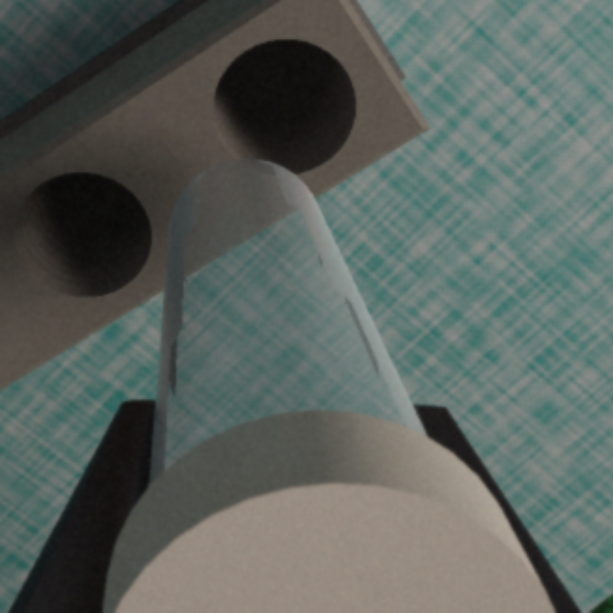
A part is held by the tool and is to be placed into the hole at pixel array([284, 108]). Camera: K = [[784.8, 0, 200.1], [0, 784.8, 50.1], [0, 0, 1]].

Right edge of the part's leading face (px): (313, 218)
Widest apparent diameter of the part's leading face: 138 px
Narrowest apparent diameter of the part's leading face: 131 px
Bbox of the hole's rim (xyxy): [213, 39, 356, 175]
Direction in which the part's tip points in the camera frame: [-0.01, -0.14, 0.99]
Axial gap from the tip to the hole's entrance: 17.1 mm
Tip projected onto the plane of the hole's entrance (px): (241, 190)

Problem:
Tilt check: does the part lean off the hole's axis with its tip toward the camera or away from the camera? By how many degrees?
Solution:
Away, 5°

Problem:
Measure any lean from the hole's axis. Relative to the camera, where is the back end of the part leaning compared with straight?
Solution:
Toward the camera

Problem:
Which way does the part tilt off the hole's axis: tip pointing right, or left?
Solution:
Left

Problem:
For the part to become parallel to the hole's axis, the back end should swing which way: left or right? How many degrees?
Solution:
Left, 2°

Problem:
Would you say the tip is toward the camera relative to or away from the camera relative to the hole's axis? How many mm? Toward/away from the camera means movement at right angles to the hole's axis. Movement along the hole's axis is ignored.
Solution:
Away, 15.2 mm

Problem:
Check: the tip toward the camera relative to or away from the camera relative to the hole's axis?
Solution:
Away
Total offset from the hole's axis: 18.8 mm
